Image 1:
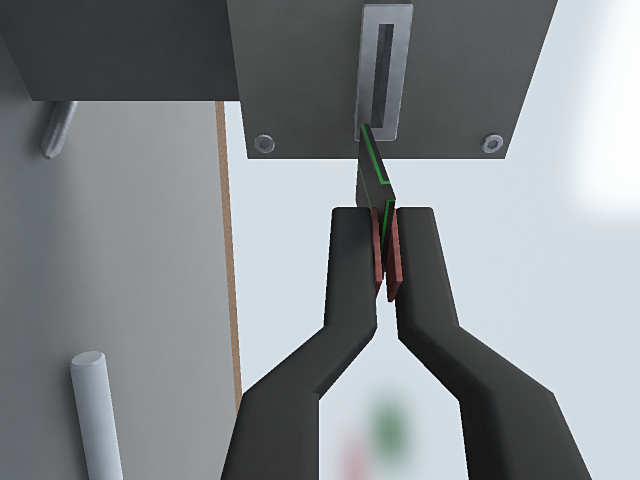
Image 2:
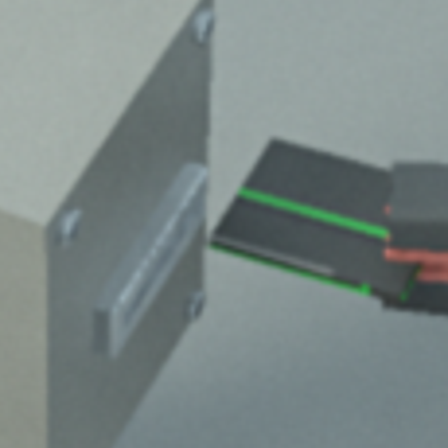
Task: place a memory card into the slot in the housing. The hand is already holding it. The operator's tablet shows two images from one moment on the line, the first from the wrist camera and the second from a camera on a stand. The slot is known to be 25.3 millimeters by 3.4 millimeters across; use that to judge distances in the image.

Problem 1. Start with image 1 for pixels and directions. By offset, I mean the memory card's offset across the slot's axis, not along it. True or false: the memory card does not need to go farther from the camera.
True

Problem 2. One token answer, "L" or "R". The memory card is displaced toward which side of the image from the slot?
L

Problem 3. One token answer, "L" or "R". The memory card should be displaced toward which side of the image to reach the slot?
R

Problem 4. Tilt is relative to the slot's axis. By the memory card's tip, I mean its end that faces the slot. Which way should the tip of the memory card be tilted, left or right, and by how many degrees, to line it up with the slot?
Right, 5 degrees

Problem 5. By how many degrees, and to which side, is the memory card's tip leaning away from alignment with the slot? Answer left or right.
5 degrees, left

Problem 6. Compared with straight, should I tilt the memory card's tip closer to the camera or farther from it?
Farther from the camera.

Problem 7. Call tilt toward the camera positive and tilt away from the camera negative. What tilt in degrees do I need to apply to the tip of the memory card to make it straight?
-2°

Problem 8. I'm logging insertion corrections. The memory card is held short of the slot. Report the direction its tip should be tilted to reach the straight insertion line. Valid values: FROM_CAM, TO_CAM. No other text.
FROM_CAM
